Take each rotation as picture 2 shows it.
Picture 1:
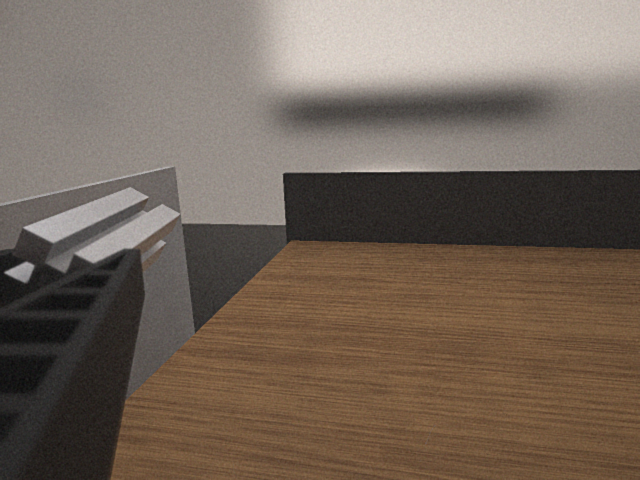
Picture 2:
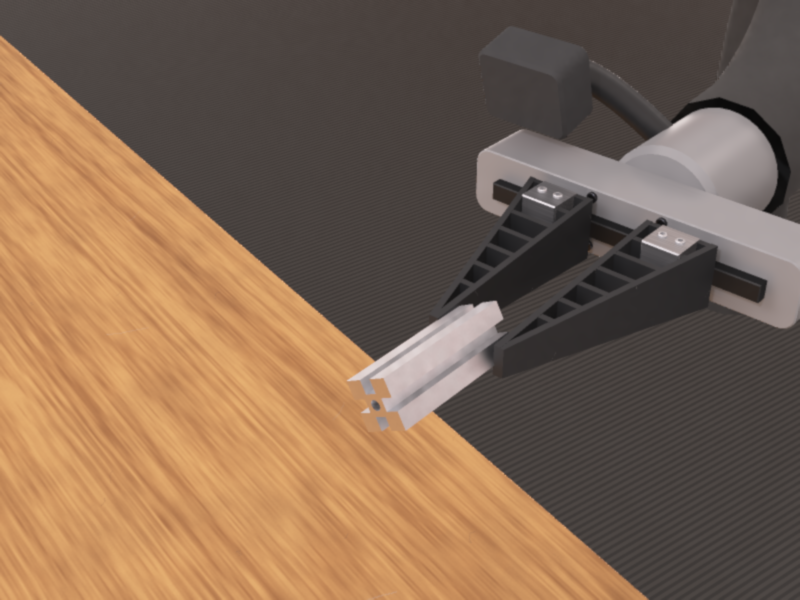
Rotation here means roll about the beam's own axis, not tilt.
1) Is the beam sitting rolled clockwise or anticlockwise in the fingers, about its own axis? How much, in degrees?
Anticlockwise, 30°
